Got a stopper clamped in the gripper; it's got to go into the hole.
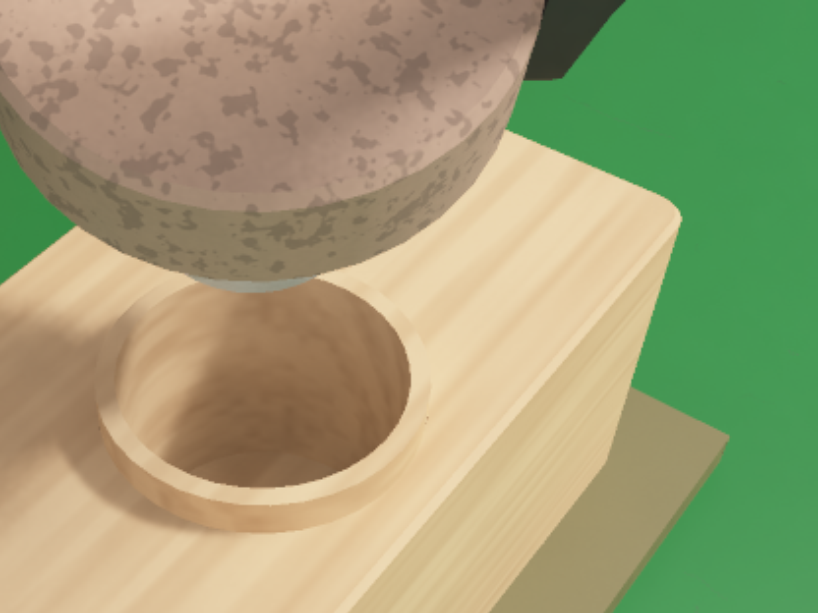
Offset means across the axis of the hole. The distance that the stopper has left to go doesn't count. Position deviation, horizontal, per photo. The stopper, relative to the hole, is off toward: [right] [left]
Left
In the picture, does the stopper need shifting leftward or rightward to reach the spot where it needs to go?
It needs shifting rightward.
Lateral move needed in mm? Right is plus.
1.0 mm
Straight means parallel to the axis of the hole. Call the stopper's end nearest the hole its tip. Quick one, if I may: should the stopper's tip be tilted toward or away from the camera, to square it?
Toward
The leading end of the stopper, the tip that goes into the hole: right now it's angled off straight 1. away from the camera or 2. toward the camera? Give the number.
1
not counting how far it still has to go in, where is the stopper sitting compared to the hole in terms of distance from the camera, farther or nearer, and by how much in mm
farther, 5.4 mm
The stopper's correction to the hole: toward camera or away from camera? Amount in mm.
Toward camera, 5.4 mm.
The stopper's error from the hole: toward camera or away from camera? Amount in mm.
Away from camera, 5.4 mm.
